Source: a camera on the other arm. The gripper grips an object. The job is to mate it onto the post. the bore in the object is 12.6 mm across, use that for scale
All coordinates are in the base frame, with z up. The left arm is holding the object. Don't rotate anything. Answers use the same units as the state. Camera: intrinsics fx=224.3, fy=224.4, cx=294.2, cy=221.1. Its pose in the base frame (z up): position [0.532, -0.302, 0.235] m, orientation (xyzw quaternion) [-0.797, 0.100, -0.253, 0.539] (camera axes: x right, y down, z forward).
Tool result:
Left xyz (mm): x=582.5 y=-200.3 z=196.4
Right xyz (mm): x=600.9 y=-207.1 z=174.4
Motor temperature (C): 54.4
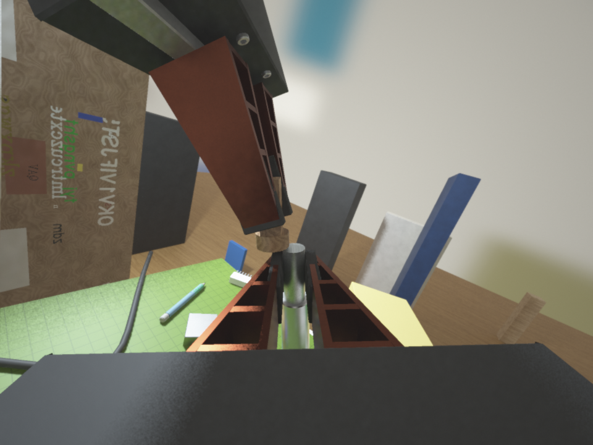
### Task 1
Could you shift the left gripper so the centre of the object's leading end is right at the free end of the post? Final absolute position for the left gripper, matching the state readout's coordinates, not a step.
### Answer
x=591.7 y=-206.5 z=199.4
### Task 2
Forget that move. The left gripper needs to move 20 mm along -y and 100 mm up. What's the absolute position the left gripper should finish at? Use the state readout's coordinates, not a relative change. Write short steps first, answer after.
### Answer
Now at x=582.5 y=-200.3 z=196.4
Move by x=0.0 y=-20.0 z=100.0
x: 582.5 + 0.0 = 582.5
y: -200.3 - 20.0 = -220.3
z: 196.4 + 100.0 = 296.4
=> x=582.5 y=-220.3 z=296.4
